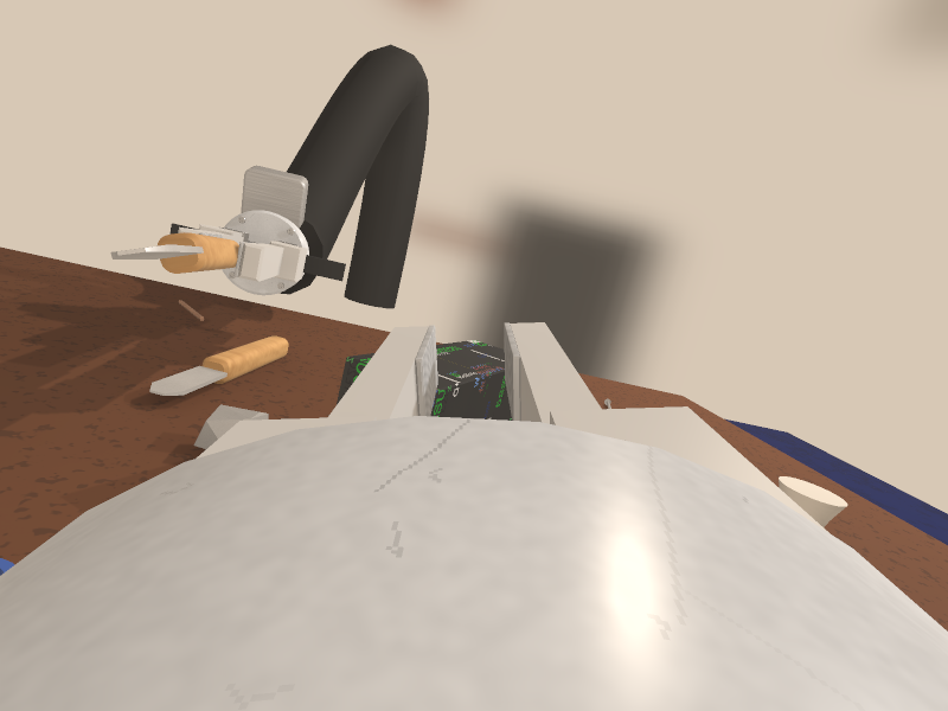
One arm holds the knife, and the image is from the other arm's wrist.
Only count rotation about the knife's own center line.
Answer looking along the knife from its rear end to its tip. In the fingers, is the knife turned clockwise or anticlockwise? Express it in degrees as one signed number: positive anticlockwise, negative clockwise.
-22

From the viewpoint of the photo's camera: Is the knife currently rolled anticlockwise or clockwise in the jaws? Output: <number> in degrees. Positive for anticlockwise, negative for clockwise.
22
